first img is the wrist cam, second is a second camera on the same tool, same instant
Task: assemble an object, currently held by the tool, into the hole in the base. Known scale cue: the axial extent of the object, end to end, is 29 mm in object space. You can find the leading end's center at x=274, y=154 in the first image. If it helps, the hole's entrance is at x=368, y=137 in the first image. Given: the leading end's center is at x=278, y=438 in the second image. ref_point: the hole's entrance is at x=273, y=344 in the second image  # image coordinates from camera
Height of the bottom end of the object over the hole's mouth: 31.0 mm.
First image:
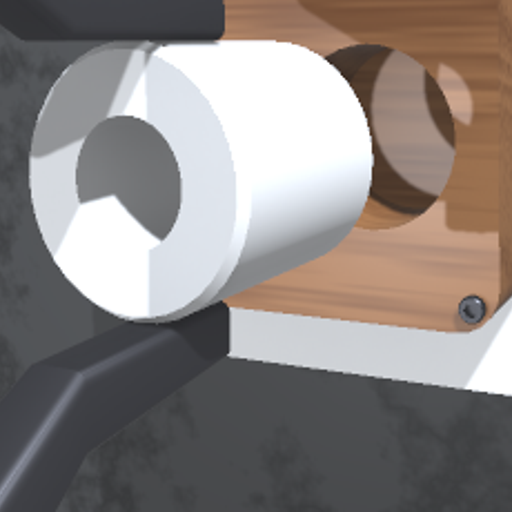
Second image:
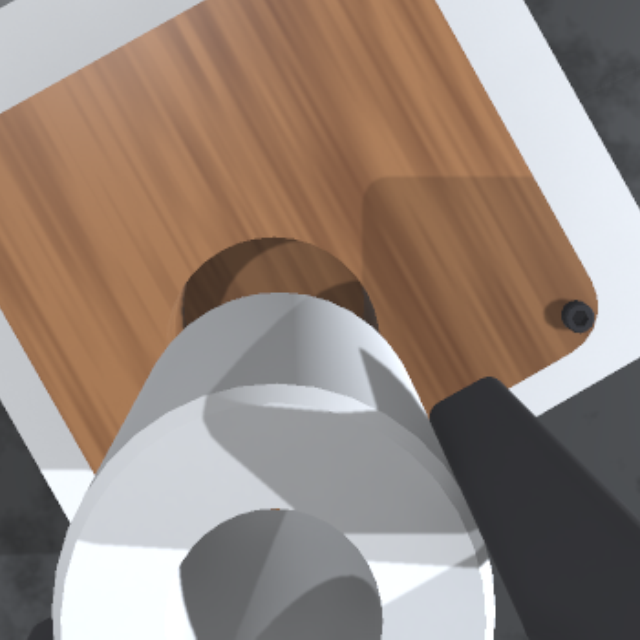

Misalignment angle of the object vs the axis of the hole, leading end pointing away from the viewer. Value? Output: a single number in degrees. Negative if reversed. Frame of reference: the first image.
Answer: -2.3

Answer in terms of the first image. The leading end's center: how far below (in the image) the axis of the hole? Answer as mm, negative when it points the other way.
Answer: -1.2

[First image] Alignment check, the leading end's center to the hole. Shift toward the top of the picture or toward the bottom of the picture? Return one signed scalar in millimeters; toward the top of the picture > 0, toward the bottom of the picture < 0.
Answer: -1.2

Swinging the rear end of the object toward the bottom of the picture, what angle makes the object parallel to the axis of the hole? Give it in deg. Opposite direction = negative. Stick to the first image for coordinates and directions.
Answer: 1.2

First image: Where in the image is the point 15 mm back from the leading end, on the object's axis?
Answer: x=206, y=167

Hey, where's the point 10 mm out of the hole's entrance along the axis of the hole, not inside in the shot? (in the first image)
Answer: x=342, y=144

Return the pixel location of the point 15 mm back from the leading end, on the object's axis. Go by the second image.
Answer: x=276, y=513

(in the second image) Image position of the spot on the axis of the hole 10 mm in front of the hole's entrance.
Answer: x=272, y=369

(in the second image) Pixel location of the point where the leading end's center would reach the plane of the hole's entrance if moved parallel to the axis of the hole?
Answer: x=279, y=340

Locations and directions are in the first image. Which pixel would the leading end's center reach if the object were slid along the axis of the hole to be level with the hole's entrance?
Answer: x=368, y=131
